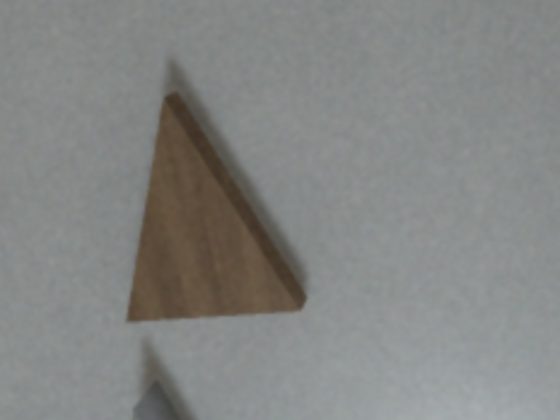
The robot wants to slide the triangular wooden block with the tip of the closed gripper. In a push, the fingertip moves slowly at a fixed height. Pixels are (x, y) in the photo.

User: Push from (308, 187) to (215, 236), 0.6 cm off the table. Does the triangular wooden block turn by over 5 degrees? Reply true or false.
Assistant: false
